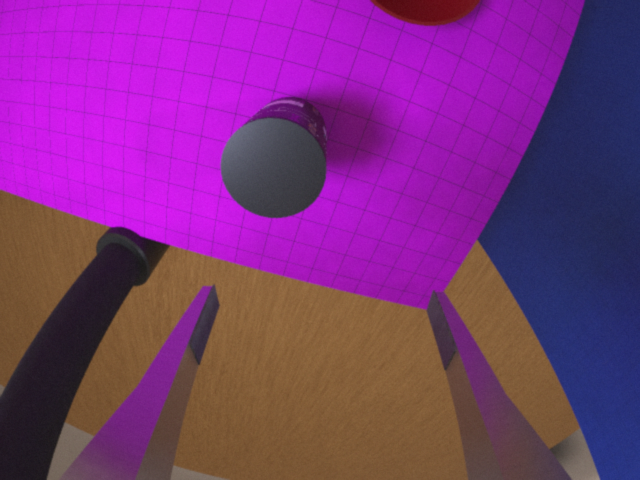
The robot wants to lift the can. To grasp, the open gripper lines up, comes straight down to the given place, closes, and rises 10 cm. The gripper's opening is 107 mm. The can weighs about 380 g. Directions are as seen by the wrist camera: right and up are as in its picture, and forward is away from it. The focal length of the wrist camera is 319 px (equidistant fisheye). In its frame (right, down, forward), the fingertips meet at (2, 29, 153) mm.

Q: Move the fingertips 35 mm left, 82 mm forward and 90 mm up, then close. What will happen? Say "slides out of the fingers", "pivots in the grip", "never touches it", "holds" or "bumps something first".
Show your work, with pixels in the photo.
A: Open fingertips: (210, 161) and (347, 161)
Their height above the table: 84 mm
Way in: clear.
The fingers overlap it by 26 mm from their tips.
Width at the pads: 73 mm
Once gripped, the pads press on it head-on.
Weight: about 380 g
Center of mass: (282, 148), 1 mm horizontally from the middle of where it's gripped
The pads can hold that.
Answer: holds
